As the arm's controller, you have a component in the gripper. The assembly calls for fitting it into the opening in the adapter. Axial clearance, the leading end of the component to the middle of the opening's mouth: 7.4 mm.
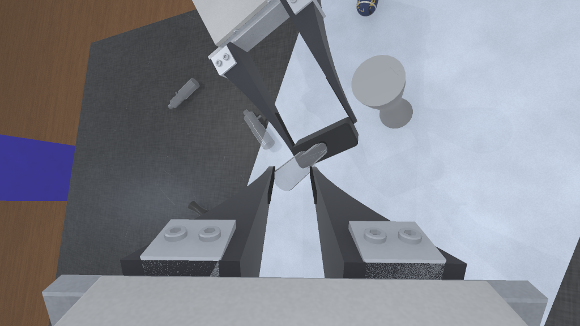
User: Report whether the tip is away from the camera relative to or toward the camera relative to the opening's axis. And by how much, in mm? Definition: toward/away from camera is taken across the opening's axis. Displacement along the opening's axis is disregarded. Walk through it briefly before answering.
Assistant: Tip at (322, 146), opening at (322, 145)
Gap along the axis ≈ 7.4 mm
Pushed straight in, it lands at (324, 143)
Its miss has a component of 2.5 px toward the camera
Scale that way ≈ 1.4 px/mm
Offset = 2.5 / 1.4 = 1.8 mm
Answer: toward, 1.8 mm
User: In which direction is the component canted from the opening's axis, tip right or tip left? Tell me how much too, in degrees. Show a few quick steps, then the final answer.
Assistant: Tip at (322, 146)
50 mm back along its center line: (284, 179)
If it were straight, that would be at (310, 176)
The difference has a component of 23.0 px left
At about 1.95 px/mm, that's 23.0 / 1.95 = 11.8 mm
Its tail end leans asin(11.8 / 50) = 14° that way, so its tip points right
Answer: right, 14 deg
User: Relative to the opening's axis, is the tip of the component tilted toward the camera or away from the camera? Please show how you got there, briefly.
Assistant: Tip at (322, 146)
50 mm back along its center line: (284, 179)
If it were straight, that would be at (310, 176)
The difference has a component of 14.9 px away from the camera
At about 1.75 px/mm, that's 14.9 / 1.75 = 8.5 mm
Its tail end leans asin(8.5 / 50) = 10° that way, so its tip points toward the camera
Answer: toward
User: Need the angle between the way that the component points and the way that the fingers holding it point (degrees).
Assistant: 30 deg
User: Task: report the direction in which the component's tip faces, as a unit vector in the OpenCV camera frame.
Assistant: [0.50, -0.38, 0.78]
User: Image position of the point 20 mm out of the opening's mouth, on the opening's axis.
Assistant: (318, 154)
